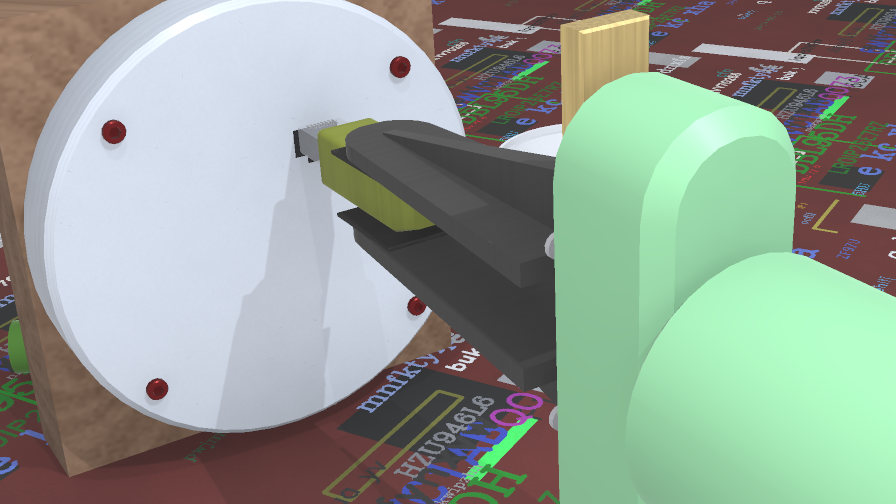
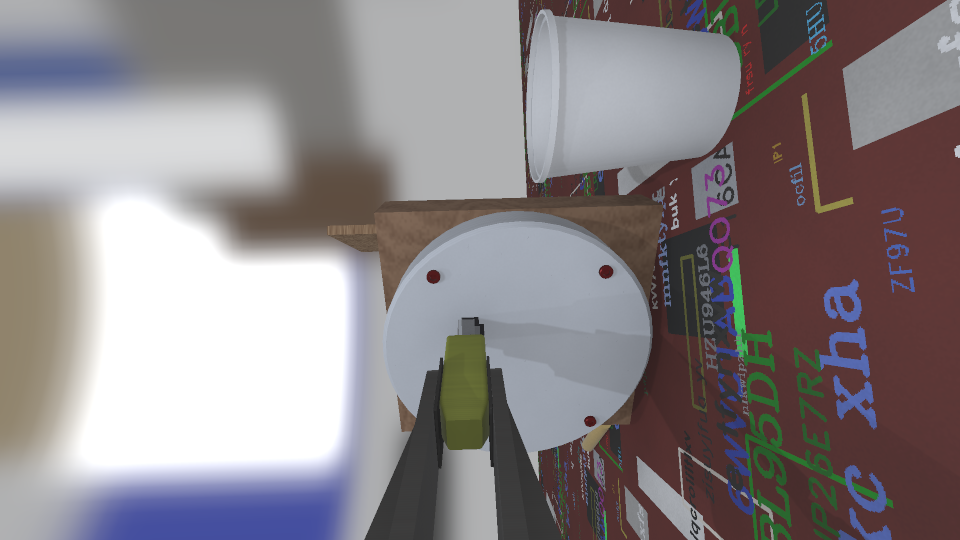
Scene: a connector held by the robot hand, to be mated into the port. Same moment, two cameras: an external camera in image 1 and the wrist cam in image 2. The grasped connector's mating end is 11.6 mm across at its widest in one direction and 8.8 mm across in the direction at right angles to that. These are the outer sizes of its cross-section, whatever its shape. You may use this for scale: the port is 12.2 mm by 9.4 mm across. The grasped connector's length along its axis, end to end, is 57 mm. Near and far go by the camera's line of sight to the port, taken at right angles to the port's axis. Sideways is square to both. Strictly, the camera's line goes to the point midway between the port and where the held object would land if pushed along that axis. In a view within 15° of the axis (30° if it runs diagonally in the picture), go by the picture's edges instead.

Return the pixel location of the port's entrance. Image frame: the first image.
[316, 139]
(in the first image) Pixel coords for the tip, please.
[319, 134]
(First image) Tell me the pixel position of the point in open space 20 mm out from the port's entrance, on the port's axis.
[352, 161]
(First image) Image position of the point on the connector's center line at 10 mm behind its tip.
[337, 145]
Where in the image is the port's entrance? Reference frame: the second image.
[470, 330]
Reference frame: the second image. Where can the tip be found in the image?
[466, 331]
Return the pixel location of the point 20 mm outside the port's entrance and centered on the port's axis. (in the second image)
[470, 357]
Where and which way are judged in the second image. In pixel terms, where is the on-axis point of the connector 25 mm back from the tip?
[466, 367]
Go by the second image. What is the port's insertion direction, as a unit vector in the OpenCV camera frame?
[-0.02, -0.37, 0.93]
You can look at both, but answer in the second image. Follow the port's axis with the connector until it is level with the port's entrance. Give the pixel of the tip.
[466, 329]
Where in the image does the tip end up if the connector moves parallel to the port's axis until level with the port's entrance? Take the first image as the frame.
[316, 133]
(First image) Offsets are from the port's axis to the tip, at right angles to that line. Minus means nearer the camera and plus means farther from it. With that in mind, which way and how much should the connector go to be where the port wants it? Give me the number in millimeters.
+1 mm
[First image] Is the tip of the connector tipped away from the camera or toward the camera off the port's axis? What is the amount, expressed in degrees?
0.0°
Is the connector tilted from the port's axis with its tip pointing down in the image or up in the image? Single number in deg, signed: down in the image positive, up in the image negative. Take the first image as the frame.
0.0
